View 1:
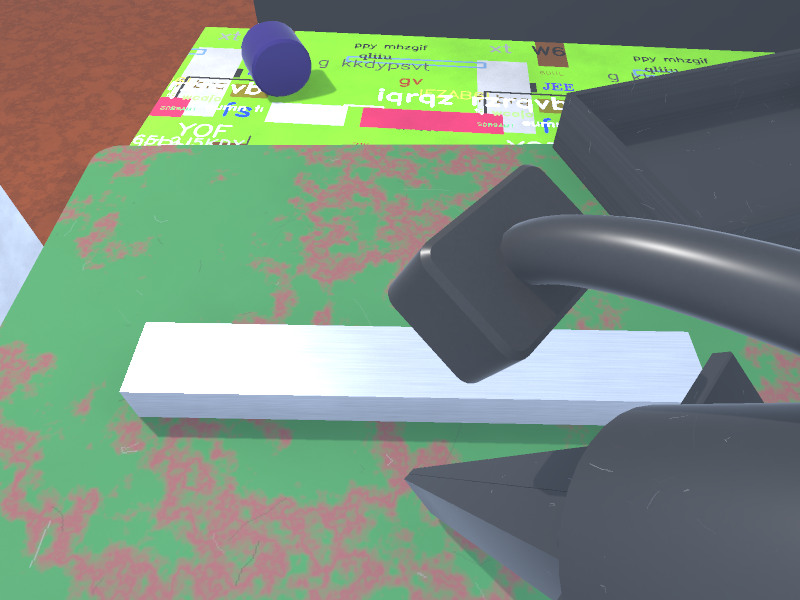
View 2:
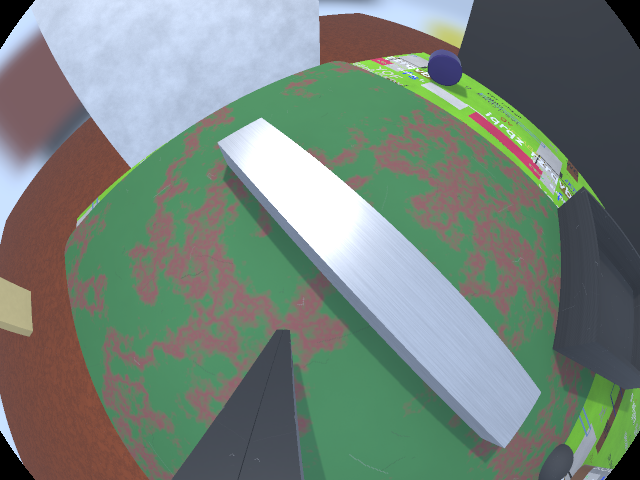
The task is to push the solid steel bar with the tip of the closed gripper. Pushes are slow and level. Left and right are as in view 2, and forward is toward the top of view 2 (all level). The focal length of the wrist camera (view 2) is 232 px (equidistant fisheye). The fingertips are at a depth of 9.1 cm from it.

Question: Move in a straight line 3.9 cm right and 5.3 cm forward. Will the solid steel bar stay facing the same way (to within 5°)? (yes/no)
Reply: no
